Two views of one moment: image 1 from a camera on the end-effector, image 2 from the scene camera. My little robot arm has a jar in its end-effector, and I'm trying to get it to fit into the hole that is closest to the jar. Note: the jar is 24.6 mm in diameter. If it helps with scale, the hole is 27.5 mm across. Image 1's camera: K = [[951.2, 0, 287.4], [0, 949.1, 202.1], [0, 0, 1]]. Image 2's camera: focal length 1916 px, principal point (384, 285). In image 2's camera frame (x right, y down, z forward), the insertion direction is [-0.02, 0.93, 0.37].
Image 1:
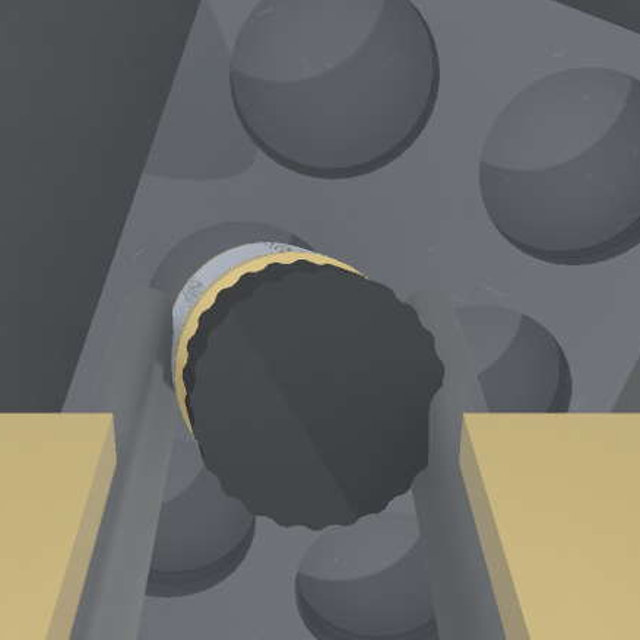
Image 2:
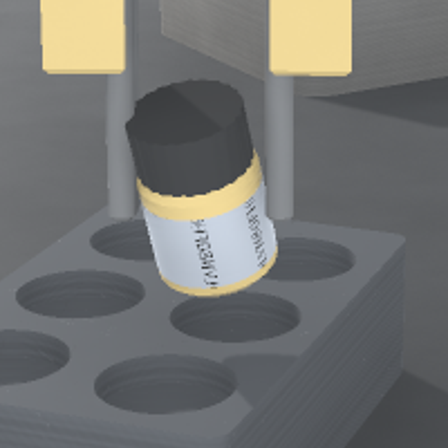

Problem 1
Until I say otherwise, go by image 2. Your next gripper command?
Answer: Tilt the jar's tail end 10 degrees right and 15 degrees farther from the camera, pivoting on its leading end. Shift the jar 3 mm right and 2 mm farther from the camera. Then slide it straight in.

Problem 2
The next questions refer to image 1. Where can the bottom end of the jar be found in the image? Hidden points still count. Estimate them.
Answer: (263, 337)

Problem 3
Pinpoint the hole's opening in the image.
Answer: (243, 314)

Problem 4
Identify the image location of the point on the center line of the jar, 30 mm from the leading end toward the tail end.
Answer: (305, 383)

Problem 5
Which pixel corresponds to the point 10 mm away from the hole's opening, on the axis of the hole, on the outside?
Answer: (240, 343)

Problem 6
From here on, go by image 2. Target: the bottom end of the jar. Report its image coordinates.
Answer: (220, 265)

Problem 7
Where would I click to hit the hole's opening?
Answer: (235, 316)

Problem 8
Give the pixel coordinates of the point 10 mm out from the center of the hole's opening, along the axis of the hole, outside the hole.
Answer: (235, 271)

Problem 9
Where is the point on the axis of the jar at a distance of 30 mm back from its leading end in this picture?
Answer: (191, 144)

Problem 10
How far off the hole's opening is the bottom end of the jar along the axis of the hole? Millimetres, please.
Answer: 12 mm

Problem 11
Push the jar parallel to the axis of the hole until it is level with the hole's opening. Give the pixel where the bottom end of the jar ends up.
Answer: (220, 319)

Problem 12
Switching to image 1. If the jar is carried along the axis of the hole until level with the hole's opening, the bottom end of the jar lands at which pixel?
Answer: (265, 302)
